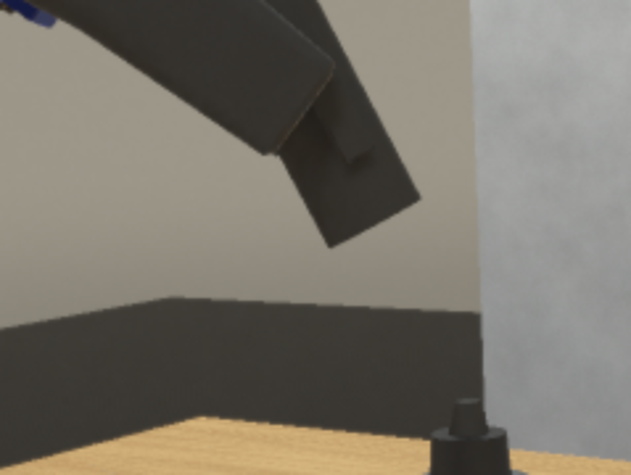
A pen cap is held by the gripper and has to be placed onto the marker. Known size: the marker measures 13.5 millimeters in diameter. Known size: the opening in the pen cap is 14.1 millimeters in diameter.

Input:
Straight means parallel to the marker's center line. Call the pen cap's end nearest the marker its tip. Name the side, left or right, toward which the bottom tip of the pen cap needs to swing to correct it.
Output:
left
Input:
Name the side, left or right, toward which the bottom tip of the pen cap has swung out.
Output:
right
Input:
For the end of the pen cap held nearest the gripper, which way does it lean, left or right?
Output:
left
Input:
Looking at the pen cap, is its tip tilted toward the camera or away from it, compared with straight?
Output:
toward
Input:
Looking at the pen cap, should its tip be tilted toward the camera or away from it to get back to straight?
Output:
away
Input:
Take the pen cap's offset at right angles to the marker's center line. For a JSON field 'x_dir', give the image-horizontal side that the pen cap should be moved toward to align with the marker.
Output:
right
